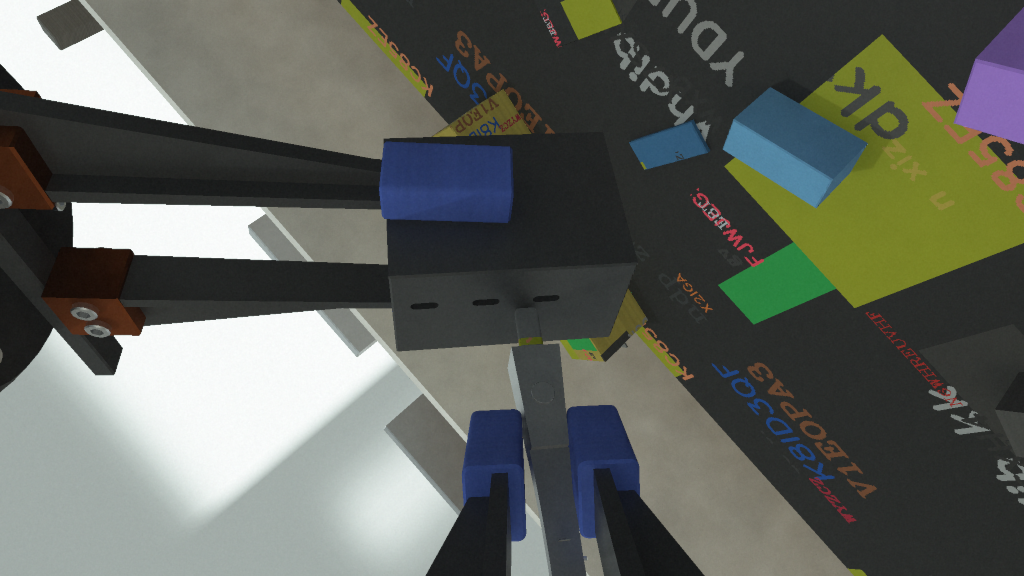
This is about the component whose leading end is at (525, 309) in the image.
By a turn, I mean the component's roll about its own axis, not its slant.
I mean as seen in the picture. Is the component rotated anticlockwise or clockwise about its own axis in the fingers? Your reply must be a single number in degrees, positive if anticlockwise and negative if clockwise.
-7
